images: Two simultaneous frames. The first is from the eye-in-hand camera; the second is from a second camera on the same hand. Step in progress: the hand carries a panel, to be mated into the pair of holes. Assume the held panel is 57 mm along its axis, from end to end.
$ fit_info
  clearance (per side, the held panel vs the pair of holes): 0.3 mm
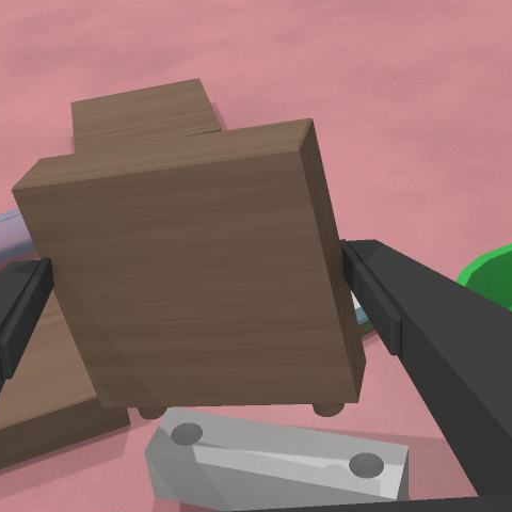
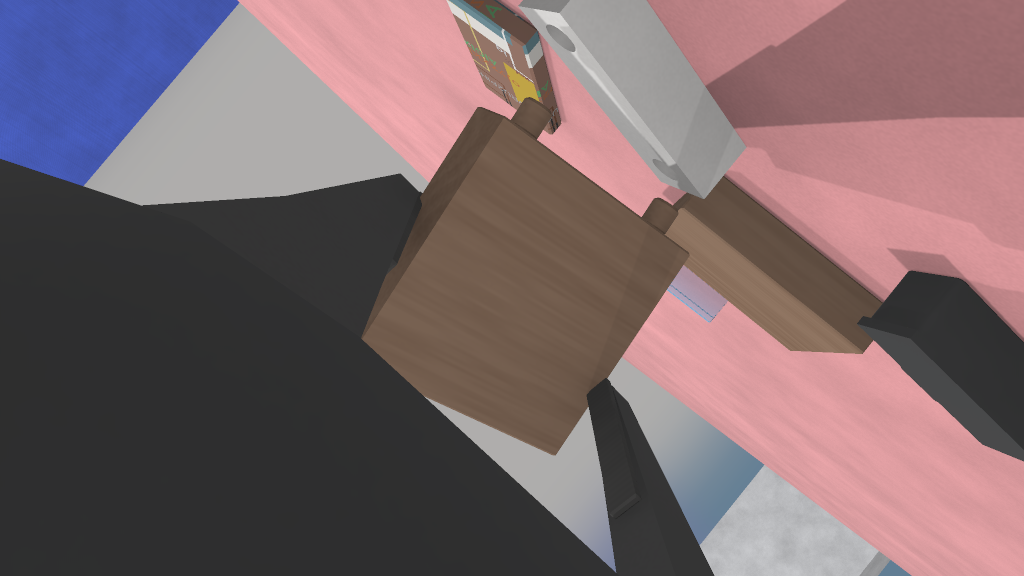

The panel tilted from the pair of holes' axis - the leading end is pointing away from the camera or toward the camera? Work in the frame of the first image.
Toward
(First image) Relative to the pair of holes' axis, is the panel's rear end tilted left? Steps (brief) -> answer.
Leading end at [238, 410]
50 mm back along its center line: [167, 189]
If it were straight, that would be at [206, 192]
The difference has a component of 39.0 px left
At about 5.88 px/mm, that's 39.0 / 5.88 = 6.6 mm
Its rear end leans asin(6.6 / 50) = 8° that way, so its leading end points right
So: Yes
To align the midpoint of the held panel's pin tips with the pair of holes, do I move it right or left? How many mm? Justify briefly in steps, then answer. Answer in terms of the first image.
Leading end at [238, 410], pair of holes at [273, 449]
Gap along the axis ≈ 6.5 mm
Pushed straight in, it lands at [241, 434]
Its miss has a component of 28.9 px left
Scale that way ≈ 4.98 px/mm
Offset = 28.9 / 4.98 = 5.8 mm
So: Right, 5.8 mm
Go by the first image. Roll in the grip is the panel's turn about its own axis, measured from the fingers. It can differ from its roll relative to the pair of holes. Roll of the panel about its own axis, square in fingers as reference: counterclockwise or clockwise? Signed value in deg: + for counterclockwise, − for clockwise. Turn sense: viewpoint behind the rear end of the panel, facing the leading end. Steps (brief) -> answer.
Across its leading end, its midline runs from [142, 412] to [344, 408]
Square in the fingers, that would run from [136, 434] to [343, 385]
So it's rolled about 19° clockwise
So: -19
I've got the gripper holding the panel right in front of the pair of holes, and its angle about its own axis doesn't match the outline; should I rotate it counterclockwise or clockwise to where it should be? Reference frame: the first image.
Rotate it 5° clockwise.
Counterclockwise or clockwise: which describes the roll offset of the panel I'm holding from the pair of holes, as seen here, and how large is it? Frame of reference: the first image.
Counterclockwise, 5°.
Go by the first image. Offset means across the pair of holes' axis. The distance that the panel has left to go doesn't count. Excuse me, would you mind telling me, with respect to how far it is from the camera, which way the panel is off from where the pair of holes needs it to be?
Too far from the camera
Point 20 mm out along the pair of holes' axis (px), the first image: [263, 372]
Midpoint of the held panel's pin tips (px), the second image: [608, 157]
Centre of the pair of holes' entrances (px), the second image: [617, 108]
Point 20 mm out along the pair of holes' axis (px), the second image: [548, 191]
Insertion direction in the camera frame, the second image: [0.64, -0.77, 0.03]
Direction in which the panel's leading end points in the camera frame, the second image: [0.55, -0.83, -0.07]
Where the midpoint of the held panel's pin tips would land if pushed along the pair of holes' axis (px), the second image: [629, 131]
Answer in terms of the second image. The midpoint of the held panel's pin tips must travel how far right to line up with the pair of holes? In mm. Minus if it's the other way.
-4.5
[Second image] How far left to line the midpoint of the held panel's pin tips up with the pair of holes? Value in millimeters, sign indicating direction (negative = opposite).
4.5
